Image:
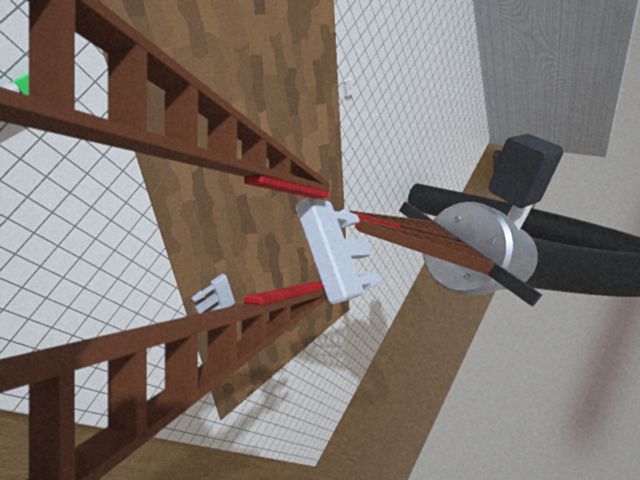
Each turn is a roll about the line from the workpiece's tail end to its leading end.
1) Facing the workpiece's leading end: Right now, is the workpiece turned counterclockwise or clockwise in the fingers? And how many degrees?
clockwise, 22.8 degrees
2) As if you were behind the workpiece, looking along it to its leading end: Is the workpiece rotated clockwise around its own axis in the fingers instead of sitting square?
no
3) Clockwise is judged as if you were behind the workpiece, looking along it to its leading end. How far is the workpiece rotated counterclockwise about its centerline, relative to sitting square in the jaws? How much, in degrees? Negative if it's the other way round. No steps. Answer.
22.8
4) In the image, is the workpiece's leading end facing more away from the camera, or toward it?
away
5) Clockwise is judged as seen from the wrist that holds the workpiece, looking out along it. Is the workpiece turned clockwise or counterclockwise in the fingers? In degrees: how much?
counterclockwise, 22.8 degrees
